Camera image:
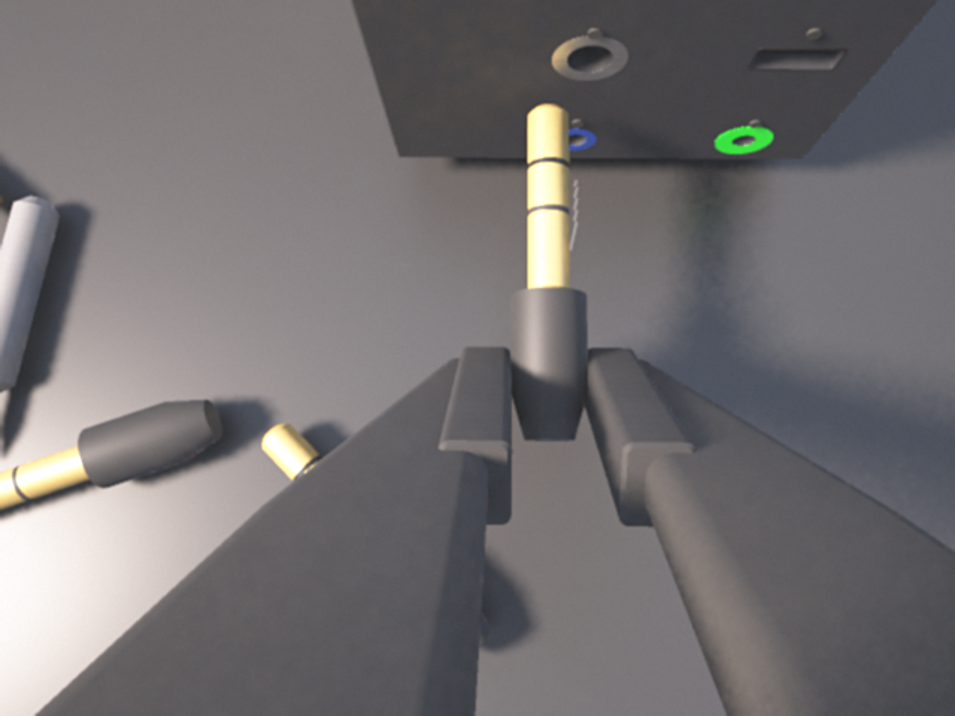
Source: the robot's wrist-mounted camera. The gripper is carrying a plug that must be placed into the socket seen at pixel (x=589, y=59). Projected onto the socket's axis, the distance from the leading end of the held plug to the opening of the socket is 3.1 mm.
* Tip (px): (548, 111)
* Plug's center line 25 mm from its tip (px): (548, 264)
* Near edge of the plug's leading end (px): (548, 104)
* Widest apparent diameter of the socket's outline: 47 px
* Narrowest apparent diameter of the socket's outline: 27 px
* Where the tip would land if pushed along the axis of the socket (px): (548, 93)
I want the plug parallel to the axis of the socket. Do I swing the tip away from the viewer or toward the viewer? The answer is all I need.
Away
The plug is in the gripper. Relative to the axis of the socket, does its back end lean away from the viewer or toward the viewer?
Away
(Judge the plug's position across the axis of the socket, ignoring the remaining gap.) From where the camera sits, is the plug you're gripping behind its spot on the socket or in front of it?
Behind
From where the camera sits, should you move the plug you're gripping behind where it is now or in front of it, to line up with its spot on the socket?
In front
